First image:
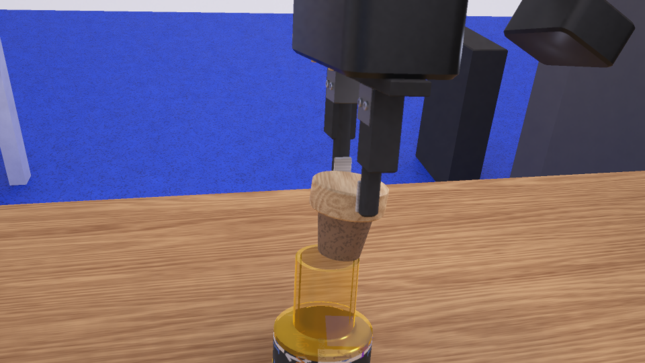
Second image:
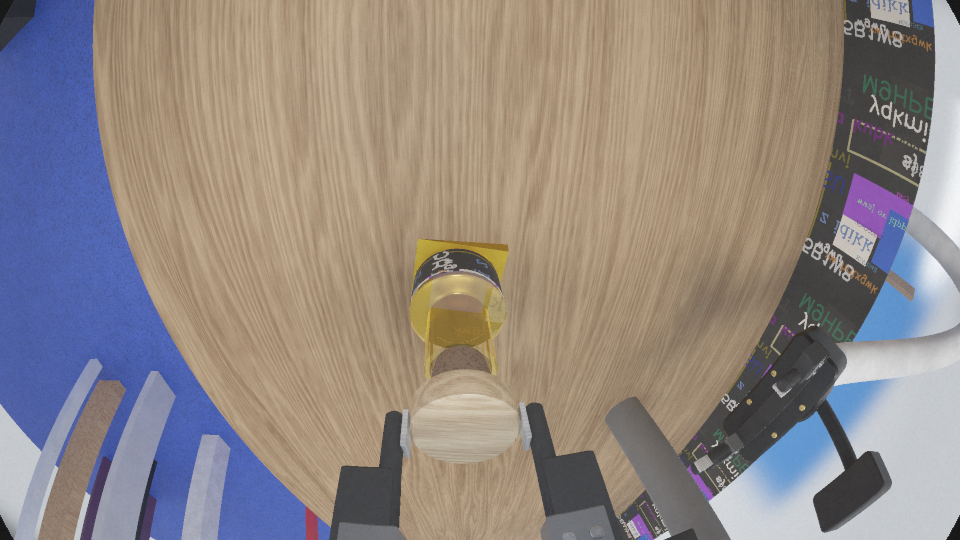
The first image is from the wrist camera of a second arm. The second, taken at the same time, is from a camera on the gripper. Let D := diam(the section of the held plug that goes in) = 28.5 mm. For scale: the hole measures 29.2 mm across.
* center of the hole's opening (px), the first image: [327, 257]
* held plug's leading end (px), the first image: [339, 251]
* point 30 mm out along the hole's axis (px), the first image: [330, 204]
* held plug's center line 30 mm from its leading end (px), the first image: [348, 199]
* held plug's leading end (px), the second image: [460, 365]
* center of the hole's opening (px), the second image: [460, 371]
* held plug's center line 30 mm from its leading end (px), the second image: [464, 415]
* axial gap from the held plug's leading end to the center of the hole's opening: 2.8 mm
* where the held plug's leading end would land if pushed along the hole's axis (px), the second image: [460, 361]
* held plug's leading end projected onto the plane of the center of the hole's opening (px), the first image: [338, 256]

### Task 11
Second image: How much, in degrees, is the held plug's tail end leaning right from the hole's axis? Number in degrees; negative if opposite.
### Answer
0

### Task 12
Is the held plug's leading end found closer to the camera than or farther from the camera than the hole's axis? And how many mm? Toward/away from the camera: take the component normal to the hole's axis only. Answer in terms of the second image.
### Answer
closer, 6.2 mm

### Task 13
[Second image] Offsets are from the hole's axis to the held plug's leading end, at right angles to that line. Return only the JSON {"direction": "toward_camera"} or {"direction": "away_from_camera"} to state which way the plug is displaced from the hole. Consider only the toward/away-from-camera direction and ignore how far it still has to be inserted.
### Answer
{"direction": "toward_camera"}

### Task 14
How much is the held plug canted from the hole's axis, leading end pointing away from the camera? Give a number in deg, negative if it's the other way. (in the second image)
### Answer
+6

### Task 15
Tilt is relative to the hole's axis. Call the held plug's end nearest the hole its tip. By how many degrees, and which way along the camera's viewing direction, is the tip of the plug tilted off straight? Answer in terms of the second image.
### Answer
6° away from the camera

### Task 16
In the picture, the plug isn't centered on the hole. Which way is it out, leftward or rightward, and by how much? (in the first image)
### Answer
Rightward, 6.0 mm
